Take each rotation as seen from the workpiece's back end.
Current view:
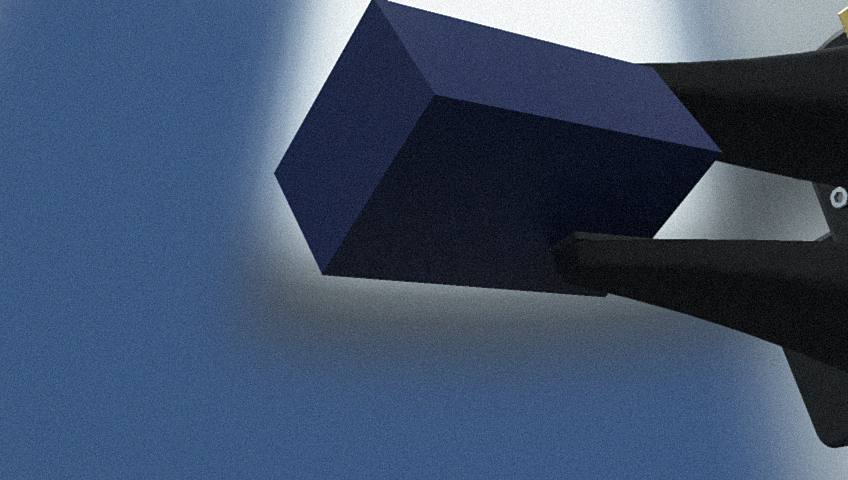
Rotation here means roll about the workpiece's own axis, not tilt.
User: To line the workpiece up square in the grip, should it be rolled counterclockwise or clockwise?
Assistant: counterclockwise
